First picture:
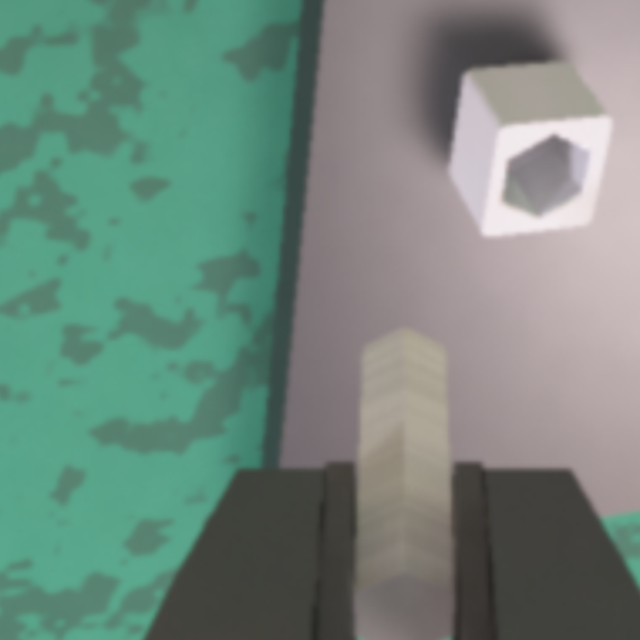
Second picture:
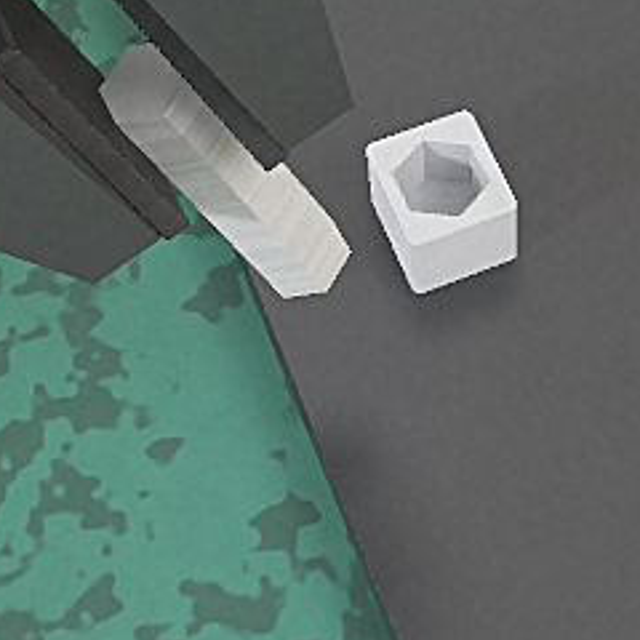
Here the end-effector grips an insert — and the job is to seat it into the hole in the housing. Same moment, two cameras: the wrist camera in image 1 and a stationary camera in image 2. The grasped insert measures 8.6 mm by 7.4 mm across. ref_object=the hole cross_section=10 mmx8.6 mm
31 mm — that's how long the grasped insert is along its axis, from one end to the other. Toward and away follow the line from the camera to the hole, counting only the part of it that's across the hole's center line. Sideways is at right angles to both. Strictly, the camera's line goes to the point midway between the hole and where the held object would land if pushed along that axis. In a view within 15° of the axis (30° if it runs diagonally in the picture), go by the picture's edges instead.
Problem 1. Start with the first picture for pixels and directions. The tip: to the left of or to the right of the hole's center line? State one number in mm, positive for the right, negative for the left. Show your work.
Tip at [404, 366], hole at [546, 177]
Gap along the axis ≈ 11.9 mm
Pushed straight in, it lands at [366, 283]
Its miss has a component of 209.2 px to the left
Scale that way ≈ 10.41 px/mm
Offset = 209.2 / 10.41 = 20.1 mm
Final answer: -20.1

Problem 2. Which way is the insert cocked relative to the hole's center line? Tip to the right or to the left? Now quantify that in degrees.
Right, 13 deg

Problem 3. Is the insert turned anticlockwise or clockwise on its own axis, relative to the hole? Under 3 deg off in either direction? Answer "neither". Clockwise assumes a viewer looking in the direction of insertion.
Anticlockwise

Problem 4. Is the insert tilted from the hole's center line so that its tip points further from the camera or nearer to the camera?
Further

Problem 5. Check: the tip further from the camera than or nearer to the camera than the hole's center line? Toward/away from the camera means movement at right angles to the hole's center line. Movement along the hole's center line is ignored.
Further

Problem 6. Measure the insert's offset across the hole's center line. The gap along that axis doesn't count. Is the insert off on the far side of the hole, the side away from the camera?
Yes
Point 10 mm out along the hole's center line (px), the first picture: [587, 241]
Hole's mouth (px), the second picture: [440, 176]
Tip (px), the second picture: [308, 258]
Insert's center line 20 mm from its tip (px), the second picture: [209, 151]
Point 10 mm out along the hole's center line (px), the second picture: [437, 121]
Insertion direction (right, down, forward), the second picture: [0.04, 0.59, 0.81]
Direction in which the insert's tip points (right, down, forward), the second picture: [0.38, 0.53, 0.76]
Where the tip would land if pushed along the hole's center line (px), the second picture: [318, 320]

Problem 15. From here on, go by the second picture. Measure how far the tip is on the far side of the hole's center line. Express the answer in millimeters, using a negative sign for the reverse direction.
-14.9

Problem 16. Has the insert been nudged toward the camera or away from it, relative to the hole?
Toward it
